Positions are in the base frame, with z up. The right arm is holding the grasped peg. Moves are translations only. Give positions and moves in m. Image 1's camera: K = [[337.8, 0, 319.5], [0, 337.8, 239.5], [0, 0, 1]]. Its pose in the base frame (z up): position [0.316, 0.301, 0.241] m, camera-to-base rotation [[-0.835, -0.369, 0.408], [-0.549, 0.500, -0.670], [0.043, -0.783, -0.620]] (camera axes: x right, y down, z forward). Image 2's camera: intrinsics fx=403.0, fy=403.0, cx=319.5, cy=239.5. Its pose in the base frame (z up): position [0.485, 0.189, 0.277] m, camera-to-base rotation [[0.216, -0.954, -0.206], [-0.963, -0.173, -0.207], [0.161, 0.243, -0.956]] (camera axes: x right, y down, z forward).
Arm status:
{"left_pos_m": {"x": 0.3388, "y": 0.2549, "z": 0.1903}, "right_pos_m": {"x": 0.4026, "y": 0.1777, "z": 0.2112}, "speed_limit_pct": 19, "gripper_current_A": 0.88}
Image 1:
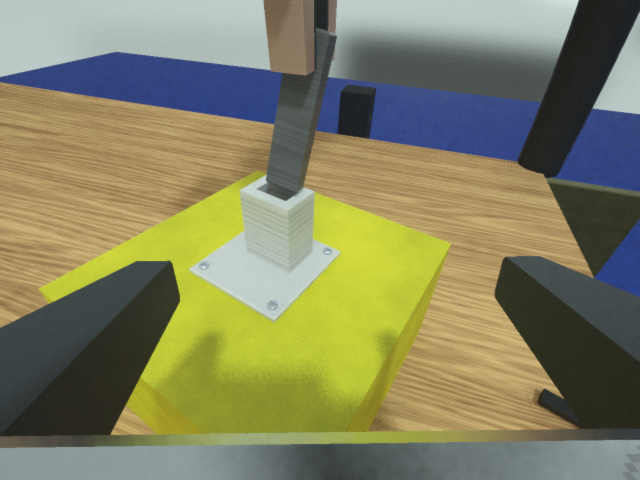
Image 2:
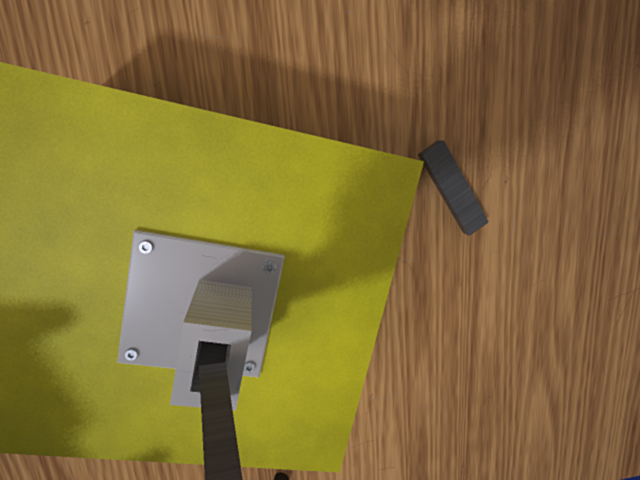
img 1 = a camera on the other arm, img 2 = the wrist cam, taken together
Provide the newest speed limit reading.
19%
